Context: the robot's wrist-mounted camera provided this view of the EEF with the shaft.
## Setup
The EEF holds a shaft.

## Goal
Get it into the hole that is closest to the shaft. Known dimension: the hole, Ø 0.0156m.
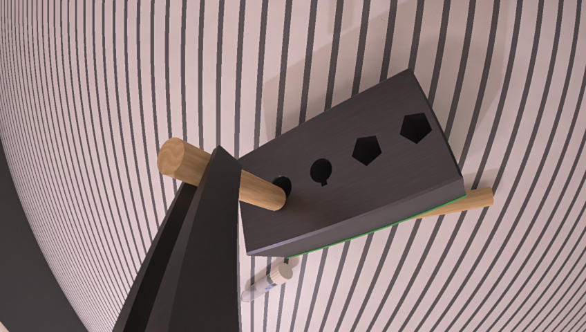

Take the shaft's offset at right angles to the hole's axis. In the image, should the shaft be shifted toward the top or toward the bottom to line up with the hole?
Toward the top
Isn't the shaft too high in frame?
No
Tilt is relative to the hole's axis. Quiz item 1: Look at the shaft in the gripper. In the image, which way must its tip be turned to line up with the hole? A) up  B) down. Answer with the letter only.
A
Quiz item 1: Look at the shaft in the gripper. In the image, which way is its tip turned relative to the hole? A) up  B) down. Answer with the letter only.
B
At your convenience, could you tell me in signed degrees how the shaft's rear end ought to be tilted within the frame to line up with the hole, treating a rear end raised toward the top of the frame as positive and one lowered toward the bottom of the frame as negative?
-3°
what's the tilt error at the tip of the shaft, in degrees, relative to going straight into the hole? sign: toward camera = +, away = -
-10°
